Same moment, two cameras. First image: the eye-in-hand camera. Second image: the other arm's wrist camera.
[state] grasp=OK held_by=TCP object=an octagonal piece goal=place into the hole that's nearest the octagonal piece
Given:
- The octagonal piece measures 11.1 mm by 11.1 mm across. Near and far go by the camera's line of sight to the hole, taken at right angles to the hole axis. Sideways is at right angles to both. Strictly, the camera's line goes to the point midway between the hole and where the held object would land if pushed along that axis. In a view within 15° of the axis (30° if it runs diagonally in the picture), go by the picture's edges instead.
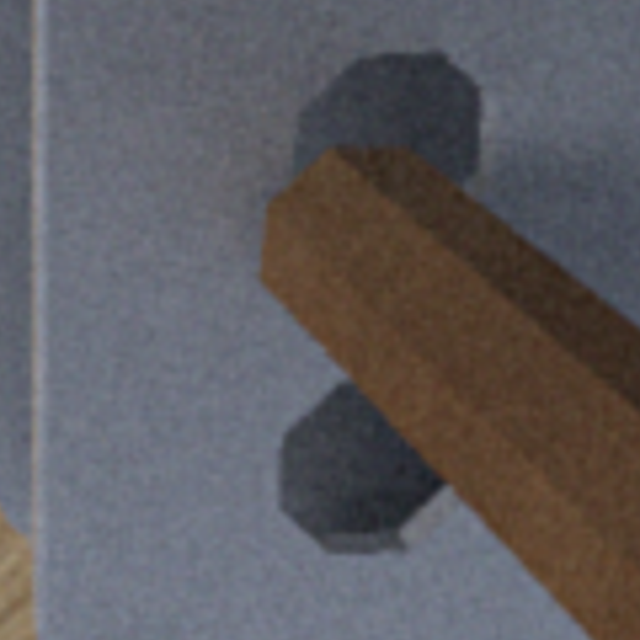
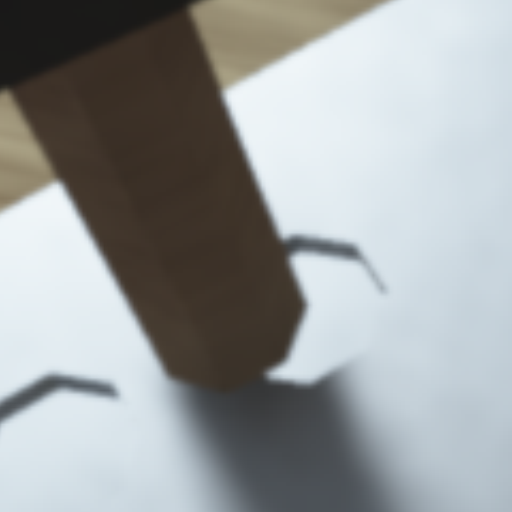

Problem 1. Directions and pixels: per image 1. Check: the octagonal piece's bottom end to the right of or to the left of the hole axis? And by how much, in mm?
left, 1.8 mm
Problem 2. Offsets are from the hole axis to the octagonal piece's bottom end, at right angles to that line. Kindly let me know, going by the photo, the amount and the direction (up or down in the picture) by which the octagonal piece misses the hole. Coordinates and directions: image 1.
Down, 5.1 mm
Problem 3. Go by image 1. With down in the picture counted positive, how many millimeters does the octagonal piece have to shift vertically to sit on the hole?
-5.1 mm
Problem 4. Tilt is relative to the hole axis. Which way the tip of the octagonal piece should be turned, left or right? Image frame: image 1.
It should be turned to the right.
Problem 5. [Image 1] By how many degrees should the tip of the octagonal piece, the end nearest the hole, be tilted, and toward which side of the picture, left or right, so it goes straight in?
5° to the right
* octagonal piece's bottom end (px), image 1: (356, 239)
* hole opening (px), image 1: (395, 152)
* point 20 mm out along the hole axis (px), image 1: (512, 269)
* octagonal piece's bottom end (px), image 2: (225, 316)
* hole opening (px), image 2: (301, 307)
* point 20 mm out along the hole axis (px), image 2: (244, 166)
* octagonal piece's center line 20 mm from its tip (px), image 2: (169, 197)
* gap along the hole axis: 0.7 mm
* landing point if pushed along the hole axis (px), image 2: (227, 320)
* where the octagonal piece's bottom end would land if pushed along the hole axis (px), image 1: (353, 236)
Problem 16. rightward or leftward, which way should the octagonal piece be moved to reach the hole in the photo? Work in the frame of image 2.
rightward
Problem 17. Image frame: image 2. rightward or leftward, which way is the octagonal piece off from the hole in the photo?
leftward
